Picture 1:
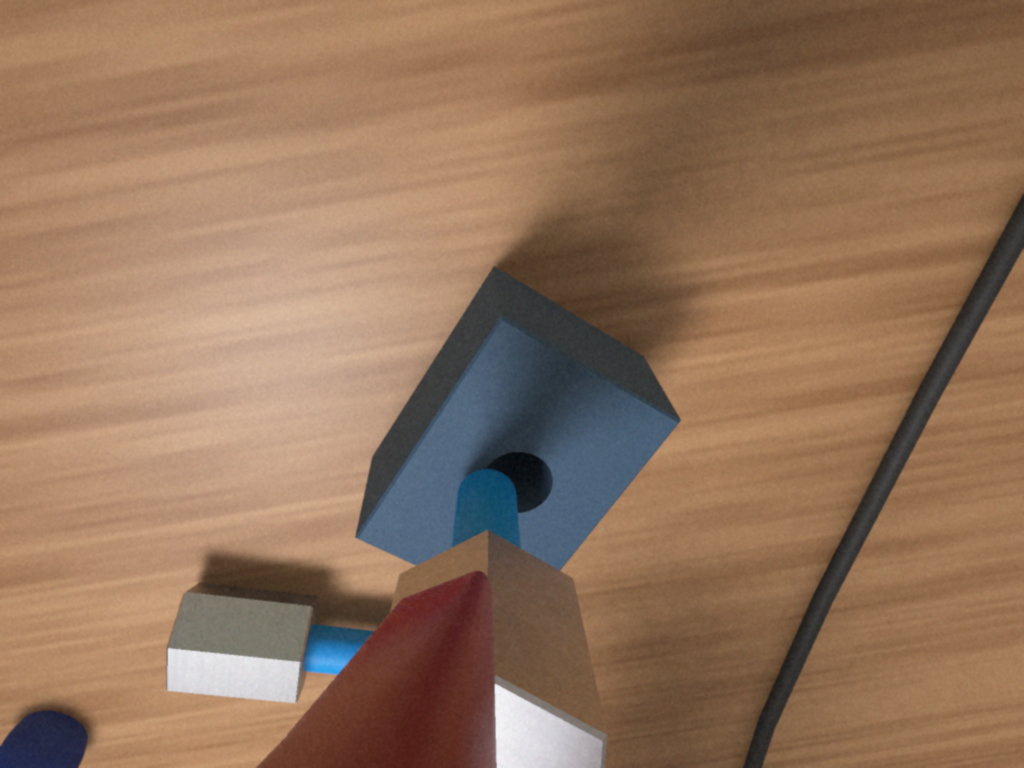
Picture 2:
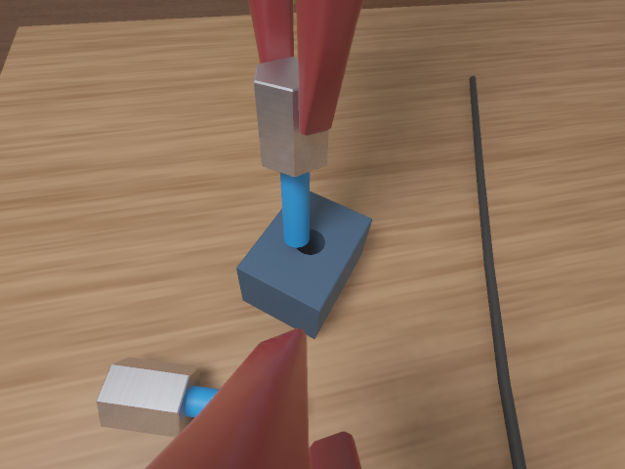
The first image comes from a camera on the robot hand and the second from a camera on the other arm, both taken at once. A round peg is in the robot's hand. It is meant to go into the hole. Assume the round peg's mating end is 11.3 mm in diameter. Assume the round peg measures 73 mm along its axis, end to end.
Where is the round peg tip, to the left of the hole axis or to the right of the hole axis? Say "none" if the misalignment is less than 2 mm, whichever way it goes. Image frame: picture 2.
left

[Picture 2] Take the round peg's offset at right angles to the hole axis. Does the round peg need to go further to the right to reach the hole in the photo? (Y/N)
Y

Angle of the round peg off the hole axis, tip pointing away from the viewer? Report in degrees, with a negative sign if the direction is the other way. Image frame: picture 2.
-10

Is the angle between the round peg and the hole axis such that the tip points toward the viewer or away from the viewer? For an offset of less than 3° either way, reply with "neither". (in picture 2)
toward

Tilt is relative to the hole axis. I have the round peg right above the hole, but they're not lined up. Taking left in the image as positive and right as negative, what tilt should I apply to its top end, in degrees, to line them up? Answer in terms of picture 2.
-3°

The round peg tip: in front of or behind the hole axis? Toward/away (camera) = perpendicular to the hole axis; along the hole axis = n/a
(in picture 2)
in front

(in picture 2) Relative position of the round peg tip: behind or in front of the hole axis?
in front
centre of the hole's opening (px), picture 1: (517, 483)
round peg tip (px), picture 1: (486, 497)
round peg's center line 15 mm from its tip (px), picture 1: (486, 531)
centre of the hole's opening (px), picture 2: (309, 241)
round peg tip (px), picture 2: (296, 238)
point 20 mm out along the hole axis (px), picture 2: (312, 214)
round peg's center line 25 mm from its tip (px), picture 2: (295, 193)
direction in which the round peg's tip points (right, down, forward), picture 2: [-0.01, 0.72, 0.70]
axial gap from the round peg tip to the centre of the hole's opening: 4 mm
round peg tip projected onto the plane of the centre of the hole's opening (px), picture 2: (296, 243)
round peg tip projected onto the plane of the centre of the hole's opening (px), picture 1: (486, 486)

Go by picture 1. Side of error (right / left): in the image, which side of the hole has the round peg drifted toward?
Left

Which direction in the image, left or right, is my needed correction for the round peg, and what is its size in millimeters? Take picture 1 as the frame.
Right, 6 mm
